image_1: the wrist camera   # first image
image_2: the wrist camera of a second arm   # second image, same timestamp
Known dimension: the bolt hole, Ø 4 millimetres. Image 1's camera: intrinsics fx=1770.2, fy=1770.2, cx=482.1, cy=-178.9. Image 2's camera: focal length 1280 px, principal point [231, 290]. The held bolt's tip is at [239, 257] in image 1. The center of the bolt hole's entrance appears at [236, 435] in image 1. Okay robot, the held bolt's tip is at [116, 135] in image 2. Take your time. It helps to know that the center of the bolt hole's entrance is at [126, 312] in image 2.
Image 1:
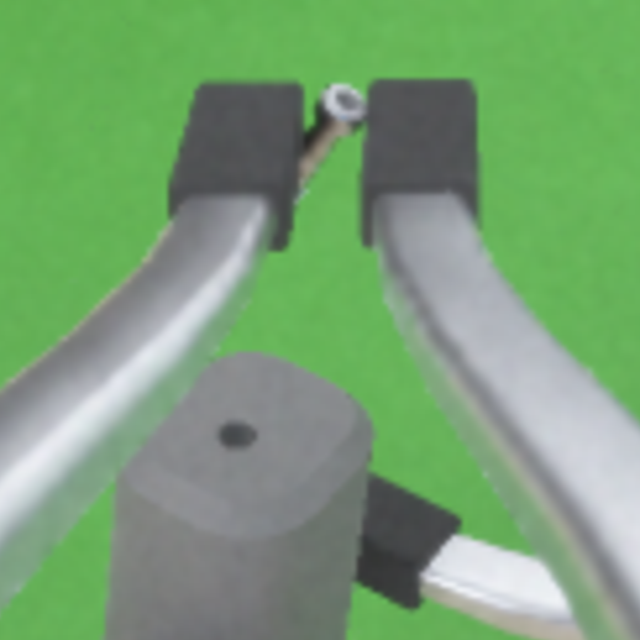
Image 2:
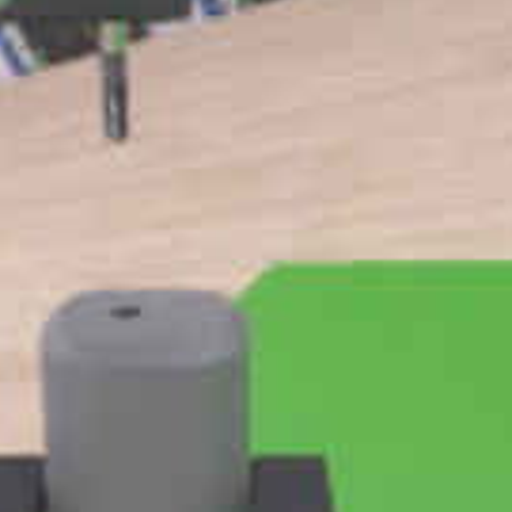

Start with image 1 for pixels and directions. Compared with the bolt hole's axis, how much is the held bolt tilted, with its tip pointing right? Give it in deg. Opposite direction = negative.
-21
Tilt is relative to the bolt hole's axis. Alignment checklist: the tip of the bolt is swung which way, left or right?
left
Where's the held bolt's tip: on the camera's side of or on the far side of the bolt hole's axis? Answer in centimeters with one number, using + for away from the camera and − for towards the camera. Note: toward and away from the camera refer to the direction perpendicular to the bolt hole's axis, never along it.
0.01
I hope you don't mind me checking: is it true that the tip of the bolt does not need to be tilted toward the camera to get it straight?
No
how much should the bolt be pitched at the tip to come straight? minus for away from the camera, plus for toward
+11°
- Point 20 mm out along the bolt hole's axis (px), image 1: [254, 269]
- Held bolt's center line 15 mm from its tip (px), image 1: [309, 155]
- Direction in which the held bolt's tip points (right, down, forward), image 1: [-0.49, 0.74, 0.46]
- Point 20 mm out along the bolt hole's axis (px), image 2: [121, 148]
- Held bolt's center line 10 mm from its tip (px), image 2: [114, 62]
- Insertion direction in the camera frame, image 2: [0.00, 0.94, 0.34]
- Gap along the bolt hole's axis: 2.11 cm
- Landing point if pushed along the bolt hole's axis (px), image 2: [121, 308]
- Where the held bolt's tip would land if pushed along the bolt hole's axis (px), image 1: [222, 433]
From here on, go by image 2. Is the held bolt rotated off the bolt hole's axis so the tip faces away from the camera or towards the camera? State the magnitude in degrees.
24 degrees away
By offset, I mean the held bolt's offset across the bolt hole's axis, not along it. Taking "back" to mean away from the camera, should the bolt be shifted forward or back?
forward
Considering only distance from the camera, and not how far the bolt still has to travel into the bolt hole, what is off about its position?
It is too far from the camera
